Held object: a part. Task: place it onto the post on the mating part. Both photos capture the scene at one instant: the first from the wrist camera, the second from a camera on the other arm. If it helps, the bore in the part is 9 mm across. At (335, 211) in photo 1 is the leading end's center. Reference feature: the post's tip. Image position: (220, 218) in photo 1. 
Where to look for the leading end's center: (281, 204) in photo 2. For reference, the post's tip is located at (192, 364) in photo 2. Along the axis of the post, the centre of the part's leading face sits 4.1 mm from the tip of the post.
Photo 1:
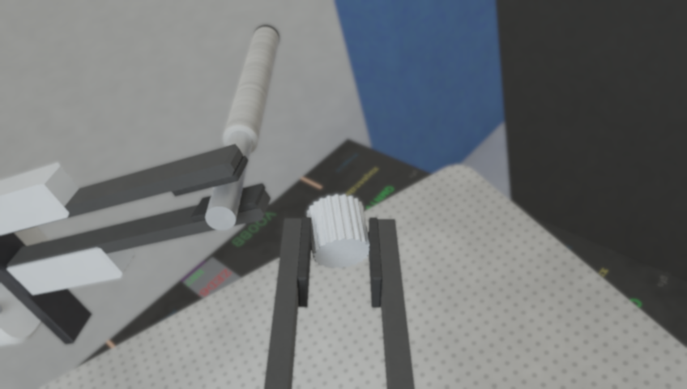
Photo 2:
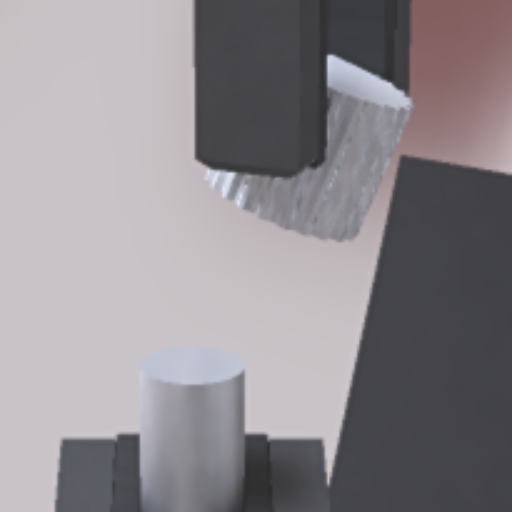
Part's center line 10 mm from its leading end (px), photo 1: (340, 241)
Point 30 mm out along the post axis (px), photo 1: (202, 291)
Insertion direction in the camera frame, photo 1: [0.00, -0.58, 0.82]
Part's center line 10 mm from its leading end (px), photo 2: (321, 110)
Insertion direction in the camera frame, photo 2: [0.00, 0.94, 0.34]
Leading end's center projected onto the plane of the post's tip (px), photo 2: (281, 244)
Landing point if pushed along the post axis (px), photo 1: (335, 202)
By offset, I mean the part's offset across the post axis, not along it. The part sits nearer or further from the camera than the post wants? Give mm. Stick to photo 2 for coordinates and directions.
Further, 33 mm.
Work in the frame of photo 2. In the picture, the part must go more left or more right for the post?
More left
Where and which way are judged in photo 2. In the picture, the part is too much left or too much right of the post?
Too much right
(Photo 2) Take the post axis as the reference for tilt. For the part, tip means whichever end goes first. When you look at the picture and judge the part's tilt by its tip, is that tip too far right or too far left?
The tip is too far left.
